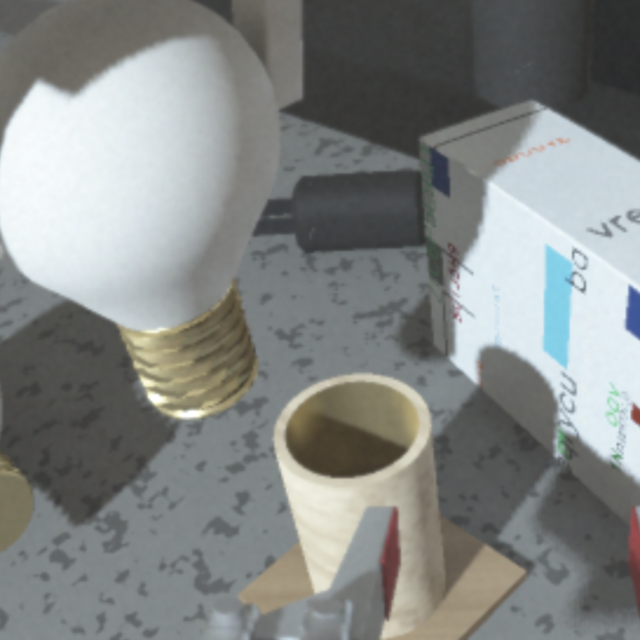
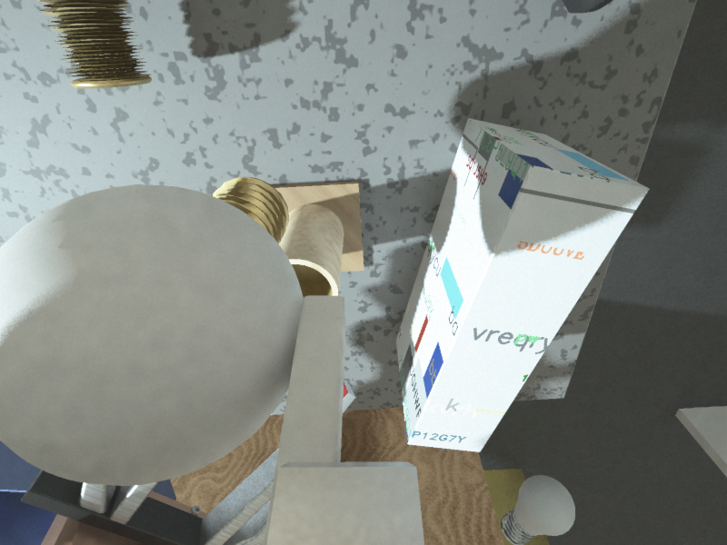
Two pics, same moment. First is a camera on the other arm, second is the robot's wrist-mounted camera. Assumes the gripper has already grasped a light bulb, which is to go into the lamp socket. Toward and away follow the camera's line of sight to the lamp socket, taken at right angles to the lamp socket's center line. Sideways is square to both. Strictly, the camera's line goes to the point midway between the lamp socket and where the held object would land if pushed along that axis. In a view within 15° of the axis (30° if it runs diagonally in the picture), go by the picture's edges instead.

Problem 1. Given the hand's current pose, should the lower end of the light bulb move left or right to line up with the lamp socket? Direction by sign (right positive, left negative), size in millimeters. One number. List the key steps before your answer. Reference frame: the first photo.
Leading end at [204, 378], lamp socket at [351, 427]
Gap along the axis ≈ 0.8 mm
Pushed straight in, it lands at [204, 381]
Its miss has a component of 131.3 px left
Scale that way ≈ 4.78 px/mm
Offset = 131.3 / 4.78 = 27.5 mm
Final answer: +27.5
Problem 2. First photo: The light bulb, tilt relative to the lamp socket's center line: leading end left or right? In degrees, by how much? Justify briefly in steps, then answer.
Leading end at [204, 378]
50 mm back along its center line: [136, 187]
If it were straight, that would be at [148, 181]
The difference has a component of 12.4 px left
At about 5.39 px/mm, that's 12.4 / 5.39 = 2.3 mm
Its back end leans asin(2.3 / 50) = 3° that way, so its leading end points right
Final answer: 3 degrees right
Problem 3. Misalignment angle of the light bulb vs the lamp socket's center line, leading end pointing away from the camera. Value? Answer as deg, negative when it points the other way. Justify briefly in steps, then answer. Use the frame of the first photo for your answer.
Leading end at [204, 378]
50 mm back along its center line: [136, 187]
If it were straight, that would be at [148, 181]
The difference has a component of 2.8 px closer to the camera
At about 2.51 px/mm, that's 2.8 / 2.51 = 1.1 mm
Its back end leans asin(1.1 / 50) = 1° that way, so its leading end points farther from the camera
Final answer: +1
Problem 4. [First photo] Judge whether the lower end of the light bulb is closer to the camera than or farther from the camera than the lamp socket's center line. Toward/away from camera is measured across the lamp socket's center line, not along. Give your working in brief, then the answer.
The first photo: leading end at [204, 378], lamp socket at [351, 427]
The second photo: leading end at [253, 211], lamp socket at [298, 293]
Let g be the gap along the axis, d the offset away from the first photo's camera, and s the offset to the right in the first photo
s ≈ -27.5 mm
In the first photo it looks 16.4 mm out along the axis: 0.71 g + 0.7 d + 0.07 s = 16.4
In the second photo it looks -23.8 mm out along the axis: 0.61 g - 0.78 d + 0.16 s = -23.8
Solving: g = 0.7 mm, d = 25.4 mm
Final answer: farther
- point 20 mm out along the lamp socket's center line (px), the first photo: [338, 352]
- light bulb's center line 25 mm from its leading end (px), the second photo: [226, 246]
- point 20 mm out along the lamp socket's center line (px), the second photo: [290, 326]
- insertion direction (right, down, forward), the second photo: [0.00, -0.54, 0.84]
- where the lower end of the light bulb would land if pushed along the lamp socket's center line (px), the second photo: [253, 210]
